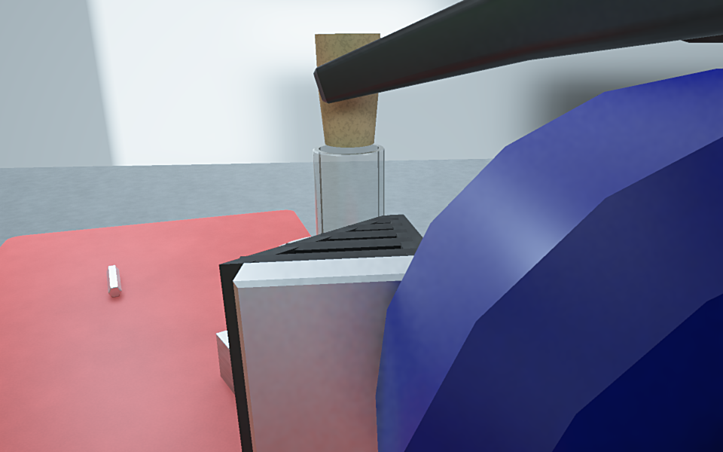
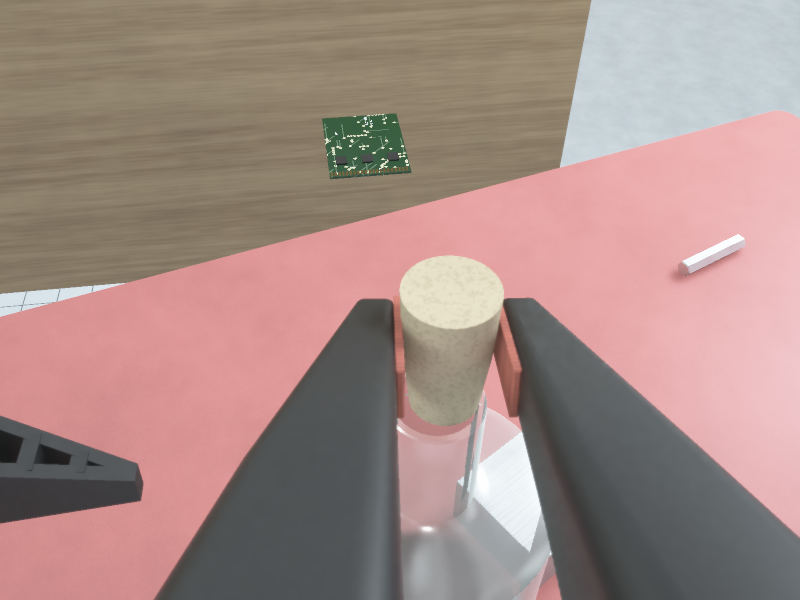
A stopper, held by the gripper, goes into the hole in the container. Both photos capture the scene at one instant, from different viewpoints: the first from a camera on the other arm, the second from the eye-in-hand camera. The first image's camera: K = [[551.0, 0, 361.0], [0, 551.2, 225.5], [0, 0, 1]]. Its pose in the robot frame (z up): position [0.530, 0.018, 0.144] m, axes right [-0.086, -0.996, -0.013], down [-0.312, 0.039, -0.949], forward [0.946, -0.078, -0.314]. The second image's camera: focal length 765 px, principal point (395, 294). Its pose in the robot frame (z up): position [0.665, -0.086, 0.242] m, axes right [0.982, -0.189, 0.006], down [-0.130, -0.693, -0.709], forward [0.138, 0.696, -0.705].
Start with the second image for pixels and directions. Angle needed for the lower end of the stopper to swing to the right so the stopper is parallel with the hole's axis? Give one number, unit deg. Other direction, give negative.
0
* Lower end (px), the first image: (349, 143)
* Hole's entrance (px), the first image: (348, 148)
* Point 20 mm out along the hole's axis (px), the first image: (347, 78)
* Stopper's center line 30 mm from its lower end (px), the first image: (347, 36)
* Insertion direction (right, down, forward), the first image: [0.01, 0.95, 0.31]
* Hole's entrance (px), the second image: (435, 400)
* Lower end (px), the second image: (444, 396)
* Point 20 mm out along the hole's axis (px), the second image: (440, 335)
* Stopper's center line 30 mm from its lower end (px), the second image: (451, 293)
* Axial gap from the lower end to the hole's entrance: 1 mm
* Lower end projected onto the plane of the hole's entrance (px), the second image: (443, 400)
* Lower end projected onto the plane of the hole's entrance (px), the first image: (349, 147)
